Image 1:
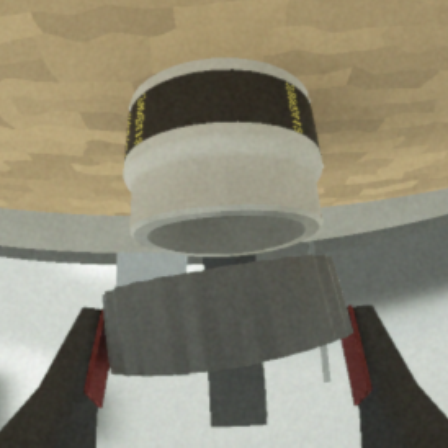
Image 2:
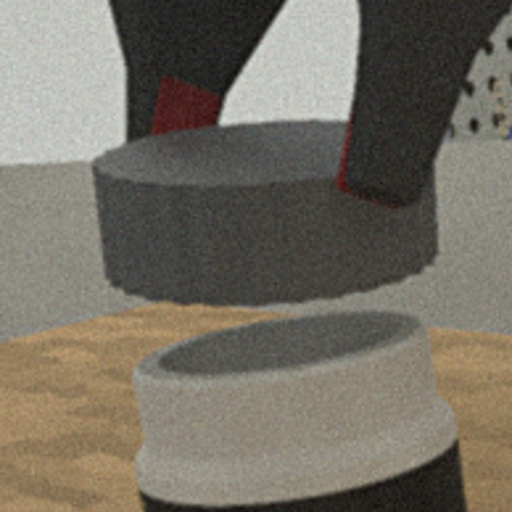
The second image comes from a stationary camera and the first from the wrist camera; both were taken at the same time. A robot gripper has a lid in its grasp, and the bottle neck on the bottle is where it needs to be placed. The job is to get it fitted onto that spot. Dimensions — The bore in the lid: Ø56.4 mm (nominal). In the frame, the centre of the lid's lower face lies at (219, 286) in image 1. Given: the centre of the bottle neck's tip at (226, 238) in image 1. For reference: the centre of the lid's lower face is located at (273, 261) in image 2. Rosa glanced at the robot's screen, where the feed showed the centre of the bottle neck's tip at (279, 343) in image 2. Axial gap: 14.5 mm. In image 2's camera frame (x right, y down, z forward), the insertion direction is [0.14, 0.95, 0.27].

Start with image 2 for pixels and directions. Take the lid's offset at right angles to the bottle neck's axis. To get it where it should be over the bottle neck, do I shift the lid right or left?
left
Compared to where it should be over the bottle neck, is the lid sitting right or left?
right
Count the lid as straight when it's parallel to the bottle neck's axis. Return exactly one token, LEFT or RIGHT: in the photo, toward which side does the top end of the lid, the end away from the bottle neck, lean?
RIGHT
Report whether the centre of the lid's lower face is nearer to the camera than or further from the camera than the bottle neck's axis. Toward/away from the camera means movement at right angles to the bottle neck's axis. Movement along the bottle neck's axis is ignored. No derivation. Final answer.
further
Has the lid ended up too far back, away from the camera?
Yes
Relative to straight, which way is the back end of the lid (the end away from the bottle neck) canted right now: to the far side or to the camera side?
Camera side
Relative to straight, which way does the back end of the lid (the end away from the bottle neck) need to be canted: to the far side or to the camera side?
Far side
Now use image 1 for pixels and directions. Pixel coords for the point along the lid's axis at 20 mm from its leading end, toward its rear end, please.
(233, 357)
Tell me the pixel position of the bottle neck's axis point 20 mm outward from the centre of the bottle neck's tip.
(230, 306)
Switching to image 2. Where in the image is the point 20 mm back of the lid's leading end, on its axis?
(264, 153)
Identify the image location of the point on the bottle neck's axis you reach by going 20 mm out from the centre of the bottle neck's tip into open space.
(262, 235)
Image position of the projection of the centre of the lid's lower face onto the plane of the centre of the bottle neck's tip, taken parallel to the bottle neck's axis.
(285, 338)
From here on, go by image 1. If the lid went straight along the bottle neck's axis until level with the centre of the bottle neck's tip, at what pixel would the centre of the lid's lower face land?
(216, 236)
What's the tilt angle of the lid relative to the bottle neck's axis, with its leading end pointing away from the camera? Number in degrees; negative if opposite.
0
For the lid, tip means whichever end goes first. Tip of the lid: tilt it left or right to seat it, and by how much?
Right by 7°
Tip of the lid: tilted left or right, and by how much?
Left by 7°
